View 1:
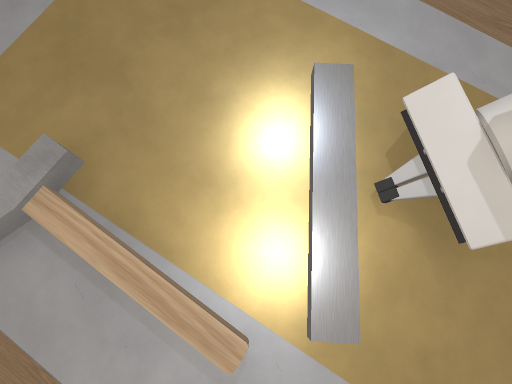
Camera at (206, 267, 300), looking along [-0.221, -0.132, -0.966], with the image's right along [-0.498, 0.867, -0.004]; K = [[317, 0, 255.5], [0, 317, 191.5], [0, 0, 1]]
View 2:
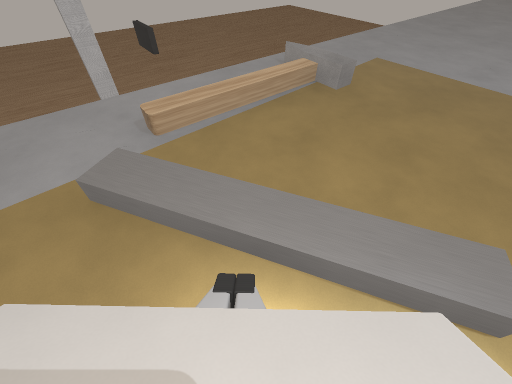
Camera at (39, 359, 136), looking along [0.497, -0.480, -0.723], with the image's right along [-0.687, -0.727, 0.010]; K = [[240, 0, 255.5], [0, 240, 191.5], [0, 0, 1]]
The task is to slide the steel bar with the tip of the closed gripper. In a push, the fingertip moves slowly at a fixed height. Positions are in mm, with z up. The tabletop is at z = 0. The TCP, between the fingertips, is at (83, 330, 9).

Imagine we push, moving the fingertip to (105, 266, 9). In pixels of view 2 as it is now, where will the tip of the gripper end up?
(285, 201)

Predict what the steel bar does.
It slides, and turns counterclockwise by about 20° (seen from above).
